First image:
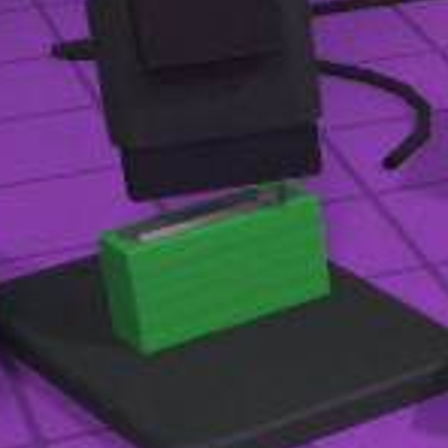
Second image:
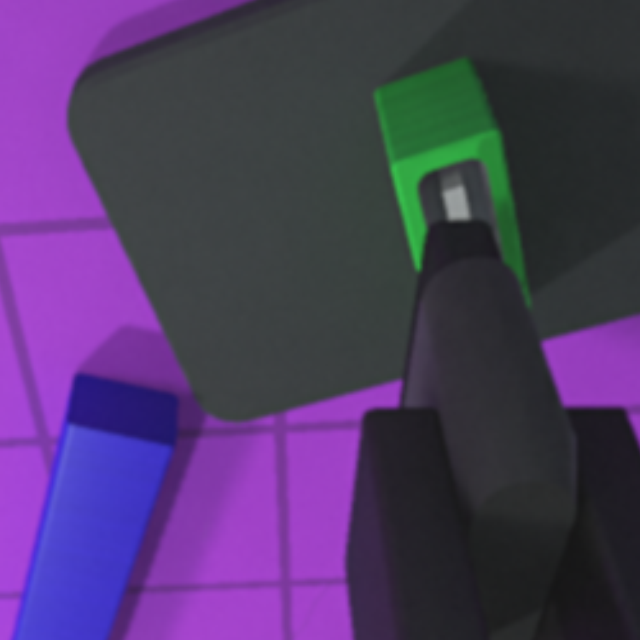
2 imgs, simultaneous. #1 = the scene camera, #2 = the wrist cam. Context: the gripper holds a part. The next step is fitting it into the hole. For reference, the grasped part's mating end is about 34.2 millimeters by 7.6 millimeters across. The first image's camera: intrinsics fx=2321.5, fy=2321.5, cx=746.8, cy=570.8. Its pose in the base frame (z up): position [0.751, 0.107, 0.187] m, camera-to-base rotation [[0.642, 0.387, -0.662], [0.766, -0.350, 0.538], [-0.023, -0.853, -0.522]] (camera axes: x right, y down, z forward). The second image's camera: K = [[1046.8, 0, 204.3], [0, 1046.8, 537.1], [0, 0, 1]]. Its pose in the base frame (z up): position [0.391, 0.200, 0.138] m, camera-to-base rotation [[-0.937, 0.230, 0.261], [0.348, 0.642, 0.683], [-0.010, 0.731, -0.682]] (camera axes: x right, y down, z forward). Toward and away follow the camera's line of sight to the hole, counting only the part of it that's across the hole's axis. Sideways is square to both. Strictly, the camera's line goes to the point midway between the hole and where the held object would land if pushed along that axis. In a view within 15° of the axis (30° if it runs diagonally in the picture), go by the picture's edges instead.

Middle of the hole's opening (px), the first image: (208, 213)
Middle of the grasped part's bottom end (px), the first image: (225, 181)
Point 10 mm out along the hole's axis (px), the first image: (200, 160)
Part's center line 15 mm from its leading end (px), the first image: (213, 100)
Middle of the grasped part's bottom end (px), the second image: (437, 345)
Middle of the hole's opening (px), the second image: (474, 287)
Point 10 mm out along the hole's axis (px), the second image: (488, 336)
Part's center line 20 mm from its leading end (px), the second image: (464, 455)
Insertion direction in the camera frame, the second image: [0.01, -0.73, 0.68]
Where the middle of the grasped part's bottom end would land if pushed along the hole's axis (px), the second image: (429, 309)
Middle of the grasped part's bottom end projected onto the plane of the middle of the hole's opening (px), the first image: (231, 220)
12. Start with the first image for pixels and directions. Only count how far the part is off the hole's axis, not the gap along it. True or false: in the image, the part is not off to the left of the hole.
True
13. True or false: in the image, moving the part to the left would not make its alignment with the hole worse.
True
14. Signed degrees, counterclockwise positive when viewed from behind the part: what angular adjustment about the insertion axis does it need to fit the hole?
+19
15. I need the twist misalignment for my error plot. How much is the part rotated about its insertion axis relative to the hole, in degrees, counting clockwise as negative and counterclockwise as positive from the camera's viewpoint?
-19°
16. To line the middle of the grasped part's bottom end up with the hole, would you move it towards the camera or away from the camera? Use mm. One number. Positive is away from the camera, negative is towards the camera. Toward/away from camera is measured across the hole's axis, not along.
4.8
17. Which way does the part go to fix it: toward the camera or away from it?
Away from the camera, 4.8 mm.
